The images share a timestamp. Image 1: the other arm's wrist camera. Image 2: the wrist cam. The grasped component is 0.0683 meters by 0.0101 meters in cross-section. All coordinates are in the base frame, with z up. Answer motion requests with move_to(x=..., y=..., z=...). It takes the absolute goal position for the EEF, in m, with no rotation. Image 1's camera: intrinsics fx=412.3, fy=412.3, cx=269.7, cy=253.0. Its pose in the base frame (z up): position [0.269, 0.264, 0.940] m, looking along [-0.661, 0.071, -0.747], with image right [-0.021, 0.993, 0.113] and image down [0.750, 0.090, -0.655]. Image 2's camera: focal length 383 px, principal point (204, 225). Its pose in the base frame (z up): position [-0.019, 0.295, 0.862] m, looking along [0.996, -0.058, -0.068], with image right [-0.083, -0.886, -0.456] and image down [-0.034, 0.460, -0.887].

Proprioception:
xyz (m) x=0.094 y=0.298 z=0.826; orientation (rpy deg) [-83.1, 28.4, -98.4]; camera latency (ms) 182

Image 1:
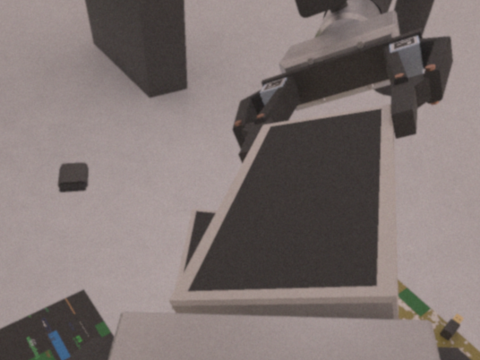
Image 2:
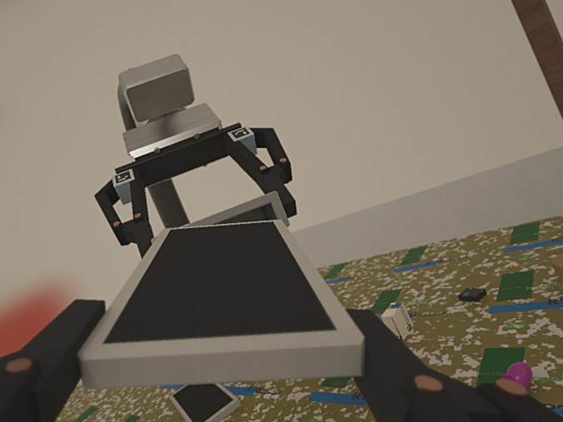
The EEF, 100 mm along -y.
move_to(x=0.094, y=0.198, z=0.826)
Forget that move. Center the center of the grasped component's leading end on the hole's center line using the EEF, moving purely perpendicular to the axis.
move_to(x=0.094, y=0.298, z=0.826)
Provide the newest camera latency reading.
182 ms
